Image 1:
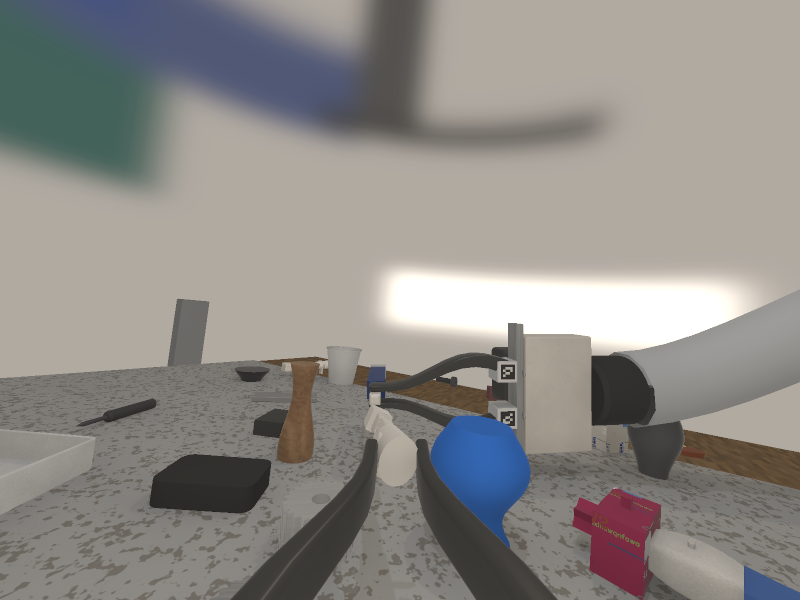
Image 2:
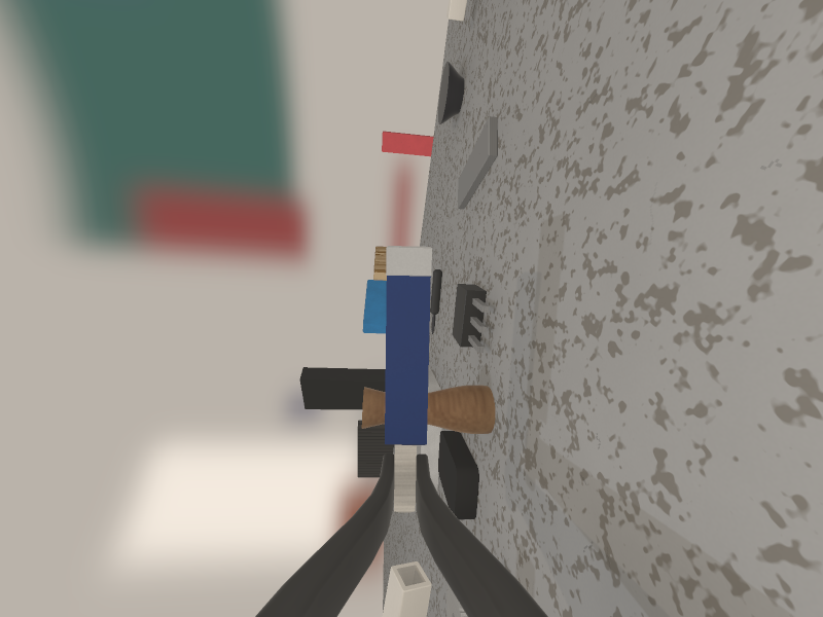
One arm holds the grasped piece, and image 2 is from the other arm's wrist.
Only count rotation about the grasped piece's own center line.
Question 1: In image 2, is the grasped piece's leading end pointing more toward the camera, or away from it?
toward

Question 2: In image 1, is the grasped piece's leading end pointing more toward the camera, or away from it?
away

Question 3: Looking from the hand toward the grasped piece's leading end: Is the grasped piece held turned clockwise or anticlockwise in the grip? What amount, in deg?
24 degrees clockwise
